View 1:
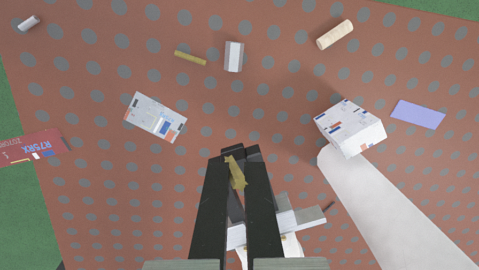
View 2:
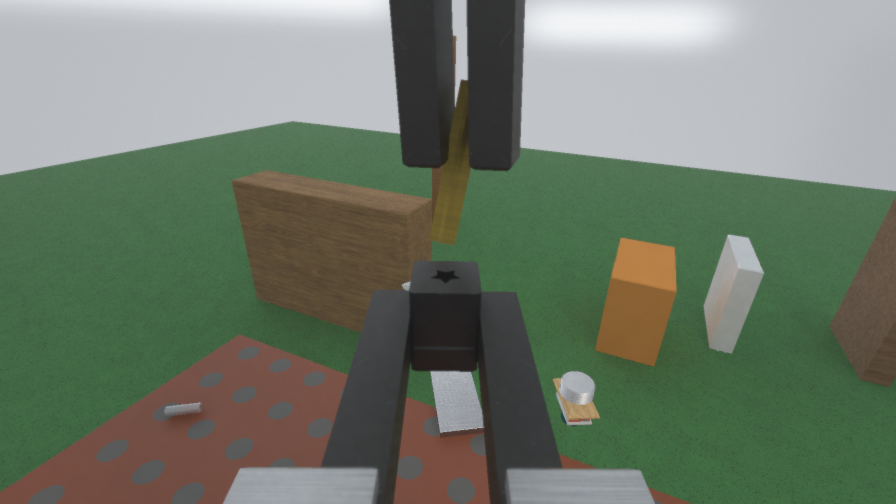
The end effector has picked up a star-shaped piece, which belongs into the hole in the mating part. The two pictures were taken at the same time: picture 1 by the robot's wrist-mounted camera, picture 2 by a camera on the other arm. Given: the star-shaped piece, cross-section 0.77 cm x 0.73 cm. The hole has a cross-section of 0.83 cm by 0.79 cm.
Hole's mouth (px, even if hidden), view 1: (236, 173)
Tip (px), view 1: (228, 160)
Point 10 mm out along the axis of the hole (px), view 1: (237, 181)
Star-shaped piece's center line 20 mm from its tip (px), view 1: (233, 169)
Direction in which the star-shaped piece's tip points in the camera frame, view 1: [-0.18, -0.14, 0.97]
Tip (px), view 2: (442, 241)
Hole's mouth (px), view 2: (445, 275)
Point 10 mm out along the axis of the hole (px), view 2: (446, 241)
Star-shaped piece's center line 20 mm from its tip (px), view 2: (456, 173)
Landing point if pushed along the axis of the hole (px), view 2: (442, 254)
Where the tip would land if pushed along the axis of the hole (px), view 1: (228, 157)
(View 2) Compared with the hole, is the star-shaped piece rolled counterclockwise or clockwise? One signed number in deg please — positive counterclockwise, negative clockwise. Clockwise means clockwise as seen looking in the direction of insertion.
-9
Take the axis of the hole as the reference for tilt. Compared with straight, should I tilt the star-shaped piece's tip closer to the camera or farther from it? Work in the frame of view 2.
Farther from the camera.
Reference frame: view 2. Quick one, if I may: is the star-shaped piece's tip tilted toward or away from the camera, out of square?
Toward
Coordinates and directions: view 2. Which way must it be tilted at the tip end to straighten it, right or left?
right
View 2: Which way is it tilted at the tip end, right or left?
left
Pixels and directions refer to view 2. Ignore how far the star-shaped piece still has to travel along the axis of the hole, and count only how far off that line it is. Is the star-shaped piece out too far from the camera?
Yes
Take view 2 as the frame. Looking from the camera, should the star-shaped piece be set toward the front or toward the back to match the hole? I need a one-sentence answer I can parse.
It should be set toward the front.
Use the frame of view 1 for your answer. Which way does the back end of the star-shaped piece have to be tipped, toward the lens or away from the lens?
Away from the lens
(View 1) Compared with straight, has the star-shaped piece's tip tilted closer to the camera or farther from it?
Farther from the camera.
